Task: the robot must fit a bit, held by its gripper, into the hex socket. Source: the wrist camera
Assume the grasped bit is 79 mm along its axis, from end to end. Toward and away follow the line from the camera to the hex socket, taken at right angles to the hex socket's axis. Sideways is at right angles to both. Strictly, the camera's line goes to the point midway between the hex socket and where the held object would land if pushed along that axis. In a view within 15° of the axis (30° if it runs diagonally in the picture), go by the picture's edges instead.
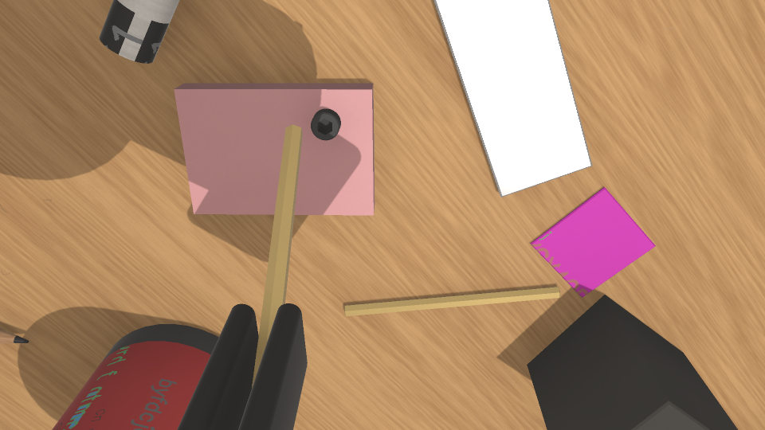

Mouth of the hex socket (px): (324, 126)
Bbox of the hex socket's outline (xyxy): [317, 119, 332, 134]
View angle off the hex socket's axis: 17°
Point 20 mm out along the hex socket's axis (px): (316, 147)
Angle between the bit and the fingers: 28°
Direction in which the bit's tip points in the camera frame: [-0.01, -0.80, 0.60]
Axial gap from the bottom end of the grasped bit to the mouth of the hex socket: 27.5 mm
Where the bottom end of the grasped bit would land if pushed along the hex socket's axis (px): (309, 104)

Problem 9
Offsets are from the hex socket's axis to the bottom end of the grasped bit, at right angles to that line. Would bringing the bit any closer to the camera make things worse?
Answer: Yes

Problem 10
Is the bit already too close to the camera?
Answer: Yes

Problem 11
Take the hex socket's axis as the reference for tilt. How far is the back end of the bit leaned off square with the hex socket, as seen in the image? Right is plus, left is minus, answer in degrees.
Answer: 15°

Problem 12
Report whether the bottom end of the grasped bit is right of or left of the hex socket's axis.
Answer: Left

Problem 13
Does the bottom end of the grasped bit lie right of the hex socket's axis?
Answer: No

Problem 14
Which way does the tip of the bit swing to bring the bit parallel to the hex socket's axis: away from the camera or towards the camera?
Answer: Away

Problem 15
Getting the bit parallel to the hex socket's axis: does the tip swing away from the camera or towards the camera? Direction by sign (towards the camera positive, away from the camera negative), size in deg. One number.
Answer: -25
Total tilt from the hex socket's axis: 29°
